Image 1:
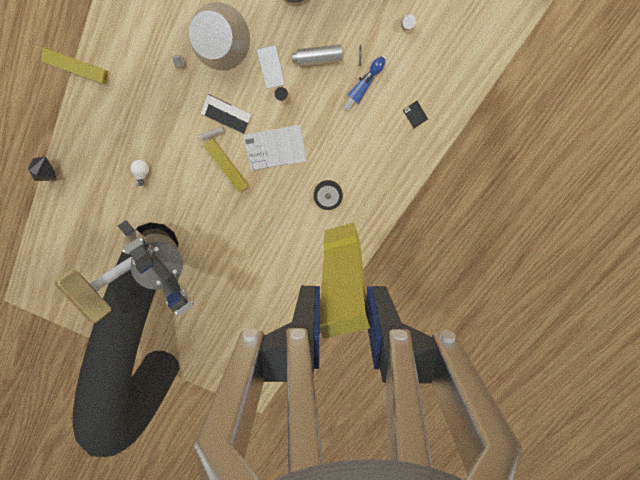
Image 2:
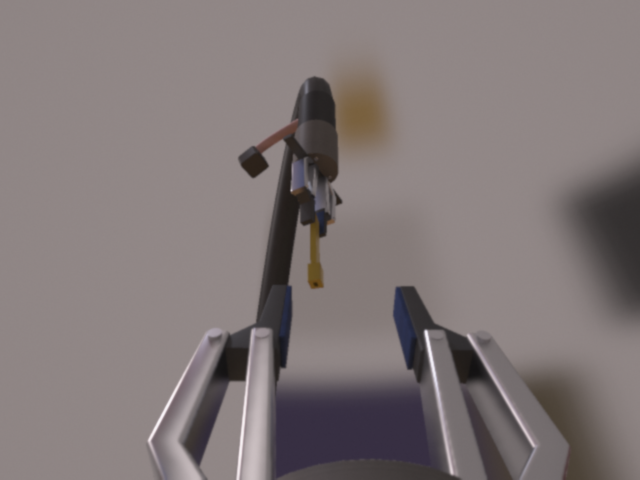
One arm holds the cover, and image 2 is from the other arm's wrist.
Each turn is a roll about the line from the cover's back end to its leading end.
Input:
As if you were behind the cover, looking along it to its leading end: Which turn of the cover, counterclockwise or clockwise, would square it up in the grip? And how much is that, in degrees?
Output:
18 degrees clockwise
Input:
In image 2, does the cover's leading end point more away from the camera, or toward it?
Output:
Toward
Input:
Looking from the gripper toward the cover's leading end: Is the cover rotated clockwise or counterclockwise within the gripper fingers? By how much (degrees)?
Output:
18 degrees counterclockwise
